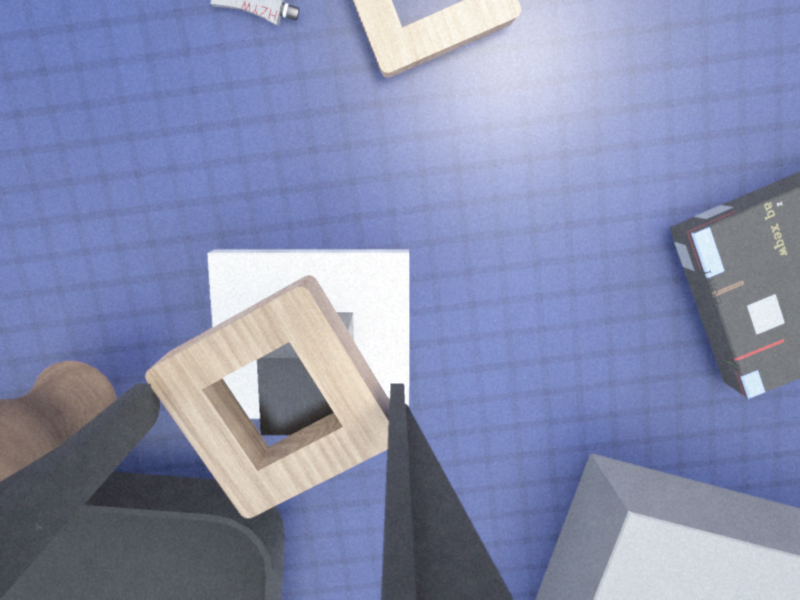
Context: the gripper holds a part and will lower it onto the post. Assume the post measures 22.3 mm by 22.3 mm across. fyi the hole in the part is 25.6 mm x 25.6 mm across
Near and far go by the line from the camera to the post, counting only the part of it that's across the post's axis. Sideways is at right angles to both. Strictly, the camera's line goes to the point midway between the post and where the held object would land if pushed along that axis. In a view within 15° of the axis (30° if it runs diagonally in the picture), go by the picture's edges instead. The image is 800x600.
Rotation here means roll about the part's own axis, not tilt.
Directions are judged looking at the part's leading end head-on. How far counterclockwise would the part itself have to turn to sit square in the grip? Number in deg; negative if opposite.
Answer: 29

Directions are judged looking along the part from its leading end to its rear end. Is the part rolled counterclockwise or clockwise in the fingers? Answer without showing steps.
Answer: clockwise

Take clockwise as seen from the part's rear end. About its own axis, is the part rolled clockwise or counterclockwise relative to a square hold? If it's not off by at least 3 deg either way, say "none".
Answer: counterclockwise

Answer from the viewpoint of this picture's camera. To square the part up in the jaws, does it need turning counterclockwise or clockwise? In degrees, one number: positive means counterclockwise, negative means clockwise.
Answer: -29
